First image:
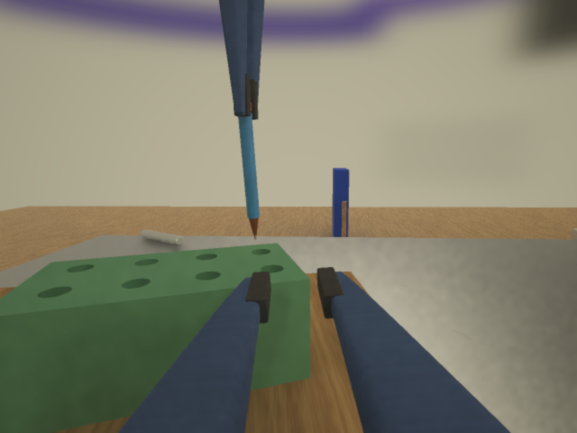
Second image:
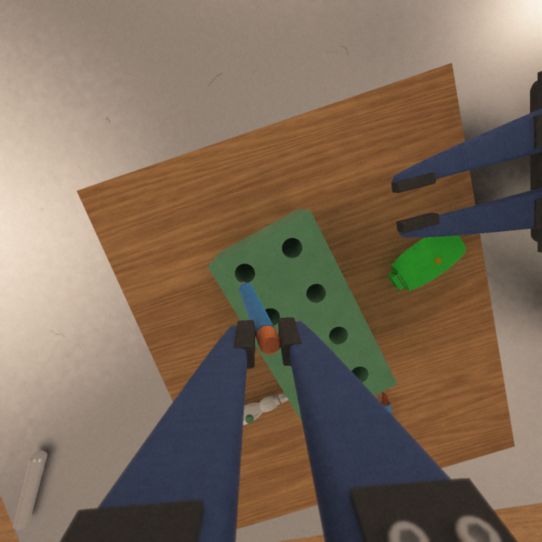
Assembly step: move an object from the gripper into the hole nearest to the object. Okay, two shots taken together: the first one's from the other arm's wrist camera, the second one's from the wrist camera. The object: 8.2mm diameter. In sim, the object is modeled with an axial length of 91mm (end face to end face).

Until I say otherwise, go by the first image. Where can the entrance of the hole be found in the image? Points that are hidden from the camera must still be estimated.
(260, 251)
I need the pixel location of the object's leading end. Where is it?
(255, 239)
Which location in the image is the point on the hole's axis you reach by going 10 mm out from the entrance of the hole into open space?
(260, 237)
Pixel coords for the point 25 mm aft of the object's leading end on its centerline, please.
(252, 204)
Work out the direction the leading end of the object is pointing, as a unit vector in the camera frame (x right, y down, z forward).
[0.03, 0.94, 0.34]
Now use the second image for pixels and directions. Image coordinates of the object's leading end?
(242, 282)
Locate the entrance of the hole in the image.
(244, 273)
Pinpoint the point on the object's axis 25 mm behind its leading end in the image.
(247, 293)
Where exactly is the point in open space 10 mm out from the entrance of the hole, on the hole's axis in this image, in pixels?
(244, 277)
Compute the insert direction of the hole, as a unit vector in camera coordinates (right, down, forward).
[-0.04, -0.22, 0.97]
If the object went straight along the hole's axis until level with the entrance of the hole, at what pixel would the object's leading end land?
(243, 279)
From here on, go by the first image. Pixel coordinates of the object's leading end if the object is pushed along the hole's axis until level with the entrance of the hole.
(255, 251)
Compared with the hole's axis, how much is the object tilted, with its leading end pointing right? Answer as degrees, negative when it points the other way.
3
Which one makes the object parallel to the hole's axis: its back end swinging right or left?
right
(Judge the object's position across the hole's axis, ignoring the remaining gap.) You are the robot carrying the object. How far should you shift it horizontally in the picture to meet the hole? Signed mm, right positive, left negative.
+3.3 mm
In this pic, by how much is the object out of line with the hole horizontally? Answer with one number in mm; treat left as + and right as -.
+3.3 mm
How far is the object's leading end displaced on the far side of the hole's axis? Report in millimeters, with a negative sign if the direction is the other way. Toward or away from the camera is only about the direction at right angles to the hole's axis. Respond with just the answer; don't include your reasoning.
2.2
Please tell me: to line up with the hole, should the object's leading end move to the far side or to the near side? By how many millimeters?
2.2 mm to the near side
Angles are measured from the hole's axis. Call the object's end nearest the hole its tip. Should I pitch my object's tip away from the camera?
No.
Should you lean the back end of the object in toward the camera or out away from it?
away
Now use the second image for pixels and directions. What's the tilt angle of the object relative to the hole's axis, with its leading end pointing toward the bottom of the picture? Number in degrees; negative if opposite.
0
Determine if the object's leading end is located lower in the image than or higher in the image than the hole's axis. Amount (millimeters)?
3.8 mm lower
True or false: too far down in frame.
True
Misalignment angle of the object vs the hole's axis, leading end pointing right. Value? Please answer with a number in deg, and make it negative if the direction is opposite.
-9
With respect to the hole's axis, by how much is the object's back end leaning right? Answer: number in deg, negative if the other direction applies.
9
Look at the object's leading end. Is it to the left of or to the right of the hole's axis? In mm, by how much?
1.0 mm left
